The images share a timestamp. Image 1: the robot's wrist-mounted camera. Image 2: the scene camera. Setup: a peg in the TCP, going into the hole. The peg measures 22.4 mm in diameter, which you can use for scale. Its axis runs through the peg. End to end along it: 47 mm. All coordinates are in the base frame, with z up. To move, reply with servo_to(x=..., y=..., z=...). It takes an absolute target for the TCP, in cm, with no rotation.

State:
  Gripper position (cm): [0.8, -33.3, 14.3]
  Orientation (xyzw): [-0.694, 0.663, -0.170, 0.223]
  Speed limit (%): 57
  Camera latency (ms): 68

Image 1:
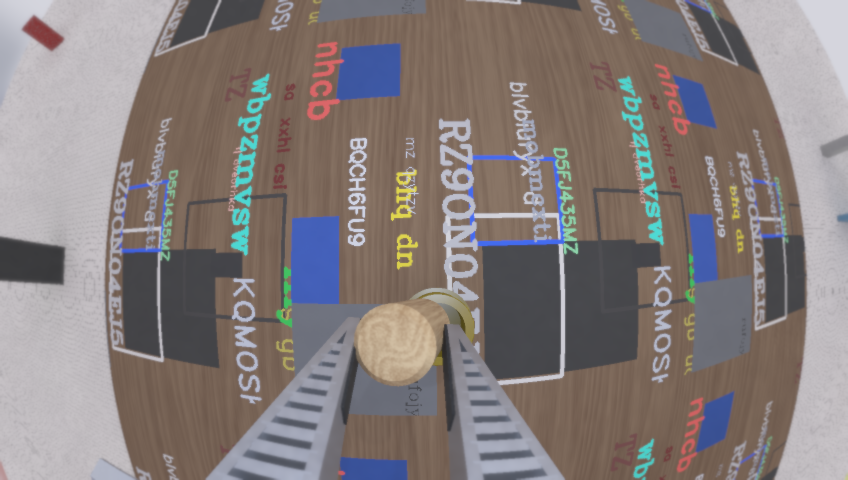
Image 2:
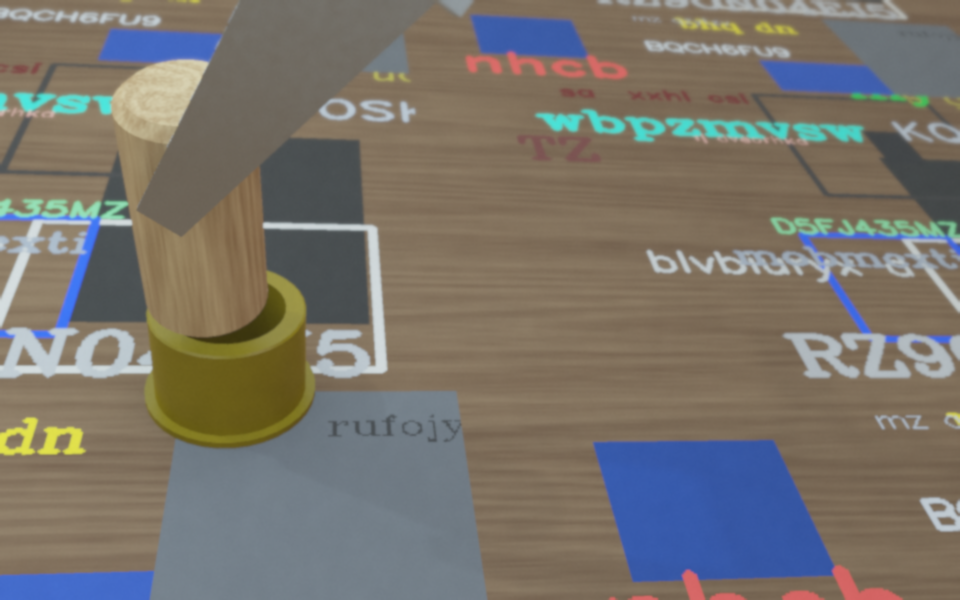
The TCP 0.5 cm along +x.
servo_to(x=1.3, y=-33.3, z=14.3)
